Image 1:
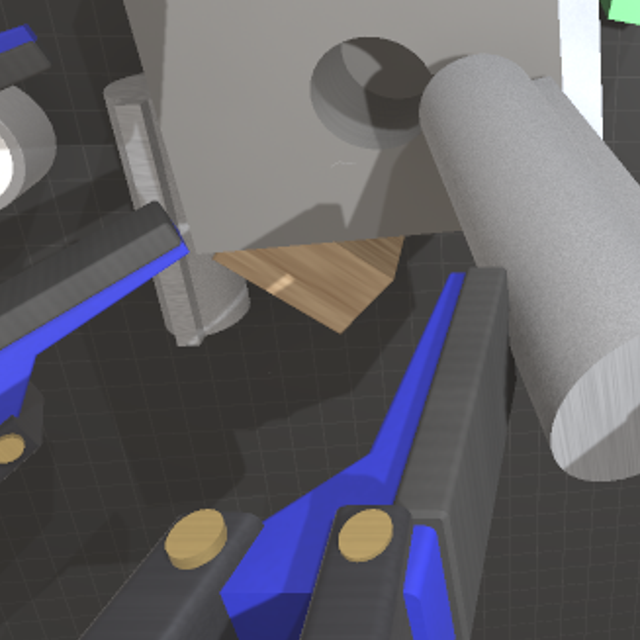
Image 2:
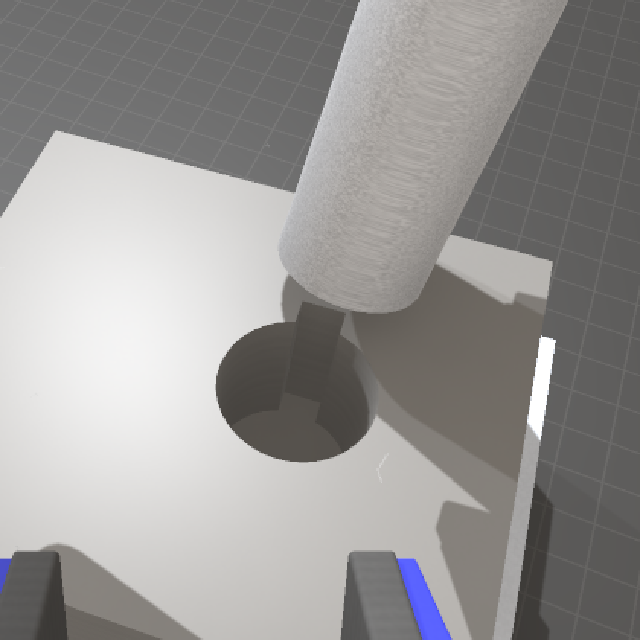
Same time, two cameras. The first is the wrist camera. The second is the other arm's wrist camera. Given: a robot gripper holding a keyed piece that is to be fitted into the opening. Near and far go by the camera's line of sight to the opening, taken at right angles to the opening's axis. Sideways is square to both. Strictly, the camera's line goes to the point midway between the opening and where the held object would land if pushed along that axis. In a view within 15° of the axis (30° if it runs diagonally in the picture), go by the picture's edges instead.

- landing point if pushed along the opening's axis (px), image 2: [344, 287]
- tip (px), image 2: [350, 262]
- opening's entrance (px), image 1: [374, 94]

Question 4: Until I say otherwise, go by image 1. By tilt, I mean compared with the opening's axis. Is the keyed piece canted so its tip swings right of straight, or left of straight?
Left

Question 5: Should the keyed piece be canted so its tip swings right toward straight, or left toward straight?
Right
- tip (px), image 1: [479, 108]

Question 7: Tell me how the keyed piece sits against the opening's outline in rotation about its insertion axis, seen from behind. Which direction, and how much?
Counterclockwise, 5 degrees
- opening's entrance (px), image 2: [297, 388]

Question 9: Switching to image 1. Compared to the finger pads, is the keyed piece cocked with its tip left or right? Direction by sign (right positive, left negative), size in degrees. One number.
-24
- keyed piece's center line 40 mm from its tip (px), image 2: [440, 47]
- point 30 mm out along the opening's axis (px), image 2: [321, 279]
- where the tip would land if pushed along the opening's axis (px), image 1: [480, 97]
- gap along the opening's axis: 7.0 mm
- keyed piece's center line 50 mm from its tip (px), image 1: [551, 236]
